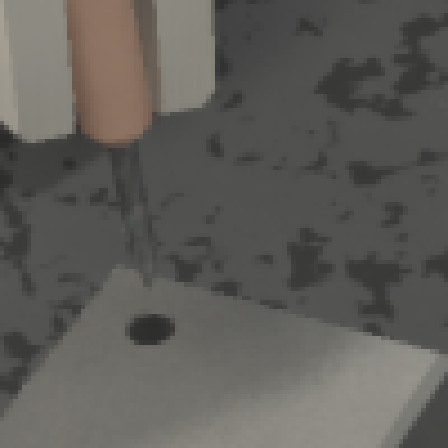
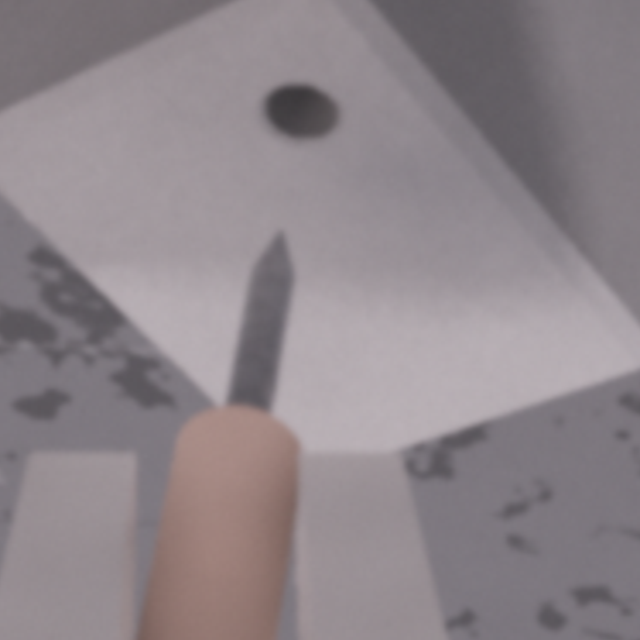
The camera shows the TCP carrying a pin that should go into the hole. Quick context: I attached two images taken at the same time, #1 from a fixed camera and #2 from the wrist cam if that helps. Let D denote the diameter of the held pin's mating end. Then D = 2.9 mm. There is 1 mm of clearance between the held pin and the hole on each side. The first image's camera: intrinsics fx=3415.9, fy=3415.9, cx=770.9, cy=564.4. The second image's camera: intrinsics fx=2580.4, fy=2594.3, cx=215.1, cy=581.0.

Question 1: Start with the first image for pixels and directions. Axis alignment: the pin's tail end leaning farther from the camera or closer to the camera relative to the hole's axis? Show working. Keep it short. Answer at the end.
If it were straight, the pin would be seen about 48° from end-on
It's seen about 57° from end-on
Its tail end leans 57 - 48 = 9° farther from the camera, so its leading end points closer to the camera
Final answer: Farther
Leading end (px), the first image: (150, 287)
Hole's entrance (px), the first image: (150, 327)
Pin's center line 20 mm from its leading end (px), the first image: (117, 121)
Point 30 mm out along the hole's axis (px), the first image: (107, 105)
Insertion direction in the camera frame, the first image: [0.01, 0.68, 0.73]
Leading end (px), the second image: (280, 232)
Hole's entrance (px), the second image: (301, 116)
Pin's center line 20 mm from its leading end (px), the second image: (240, 453)
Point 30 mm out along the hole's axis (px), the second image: (220, 491)
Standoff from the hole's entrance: 7.6 mm
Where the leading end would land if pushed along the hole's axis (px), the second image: (299, 145)
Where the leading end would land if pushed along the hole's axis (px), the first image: (160, 341)
